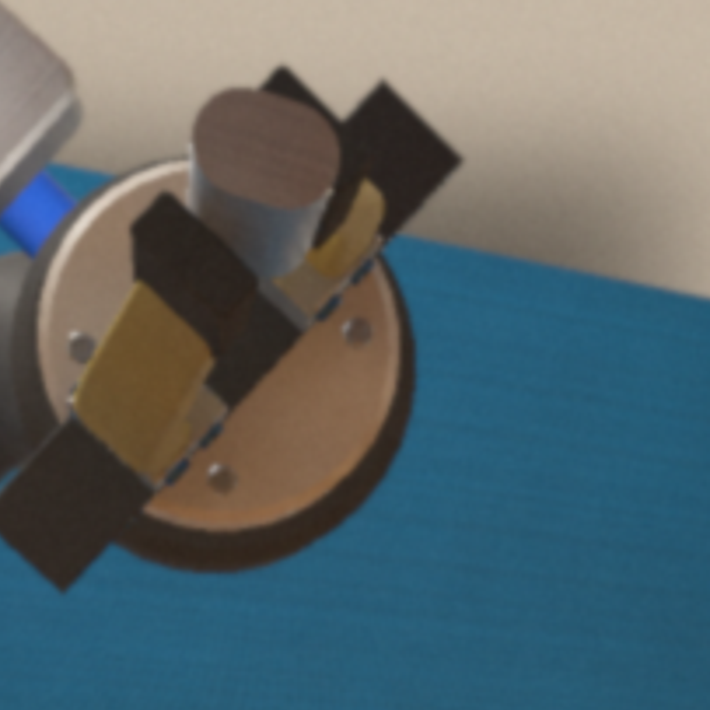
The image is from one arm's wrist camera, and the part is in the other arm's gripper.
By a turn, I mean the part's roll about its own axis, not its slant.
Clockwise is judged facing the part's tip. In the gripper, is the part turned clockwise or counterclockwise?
counterclockwise
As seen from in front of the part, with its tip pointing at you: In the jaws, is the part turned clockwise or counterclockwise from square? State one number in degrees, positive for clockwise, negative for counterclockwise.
-27
